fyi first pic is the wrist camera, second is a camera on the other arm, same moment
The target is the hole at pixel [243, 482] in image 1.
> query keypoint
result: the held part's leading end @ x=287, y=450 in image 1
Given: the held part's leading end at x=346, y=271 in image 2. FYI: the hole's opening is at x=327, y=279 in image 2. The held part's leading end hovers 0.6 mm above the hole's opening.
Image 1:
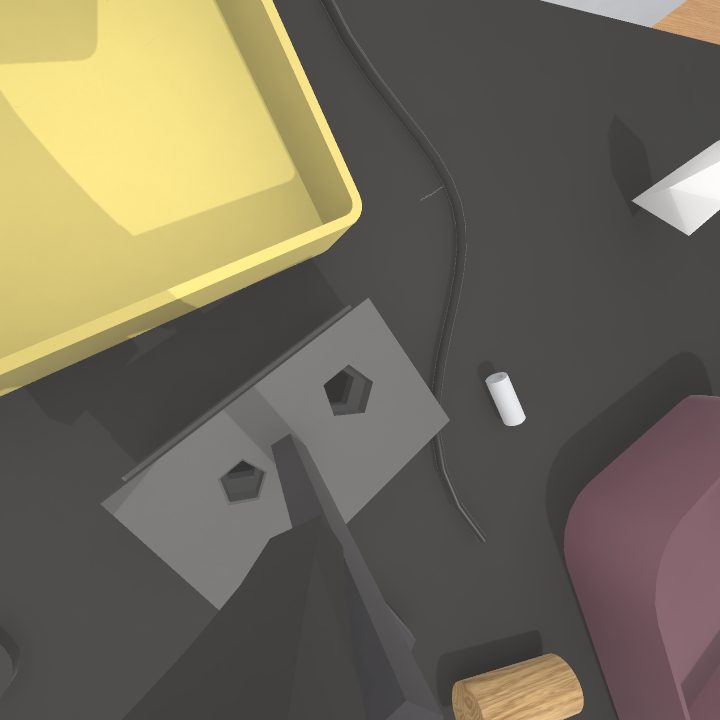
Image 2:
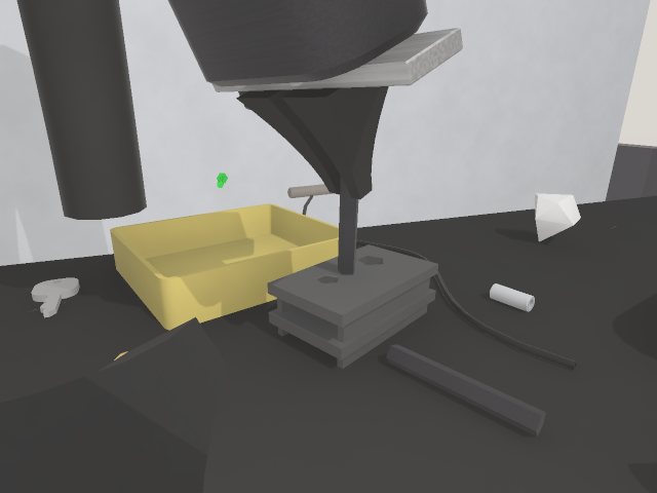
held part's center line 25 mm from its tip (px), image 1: x=310, y=512
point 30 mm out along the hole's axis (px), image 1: x=252, y=561
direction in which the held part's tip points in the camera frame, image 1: [-0.35, -0.16, 0.92]
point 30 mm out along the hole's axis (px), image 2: x=328, y=213
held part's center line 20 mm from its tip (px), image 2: x=348, y=231
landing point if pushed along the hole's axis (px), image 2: x=346, y=272
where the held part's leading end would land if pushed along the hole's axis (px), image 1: x=287, y=450

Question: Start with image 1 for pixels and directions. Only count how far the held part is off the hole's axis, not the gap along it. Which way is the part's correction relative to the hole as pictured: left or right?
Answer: Left

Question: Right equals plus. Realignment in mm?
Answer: -11.4 mm

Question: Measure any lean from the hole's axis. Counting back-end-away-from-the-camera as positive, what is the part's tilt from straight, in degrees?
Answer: 7 degrees

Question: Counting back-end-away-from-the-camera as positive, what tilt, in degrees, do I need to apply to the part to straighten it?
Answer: -7 degrees

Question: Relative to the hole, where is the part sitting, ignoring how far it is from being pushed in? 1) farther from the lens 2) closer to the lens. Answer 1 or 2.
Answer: 2

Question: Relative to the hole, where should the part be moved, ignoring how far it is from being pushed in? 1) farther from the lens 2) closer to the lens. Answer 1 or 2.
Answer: 1

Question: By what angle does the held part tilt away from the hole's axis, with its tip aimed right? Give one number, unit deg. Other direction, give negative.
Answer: 3

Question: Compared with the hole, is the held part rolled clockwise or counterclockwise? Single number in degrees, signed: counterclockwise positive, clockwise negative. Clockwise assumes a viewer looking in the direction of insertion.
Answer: -7

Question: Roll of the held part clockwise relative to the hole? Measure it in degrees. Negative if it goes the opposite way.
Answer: 7
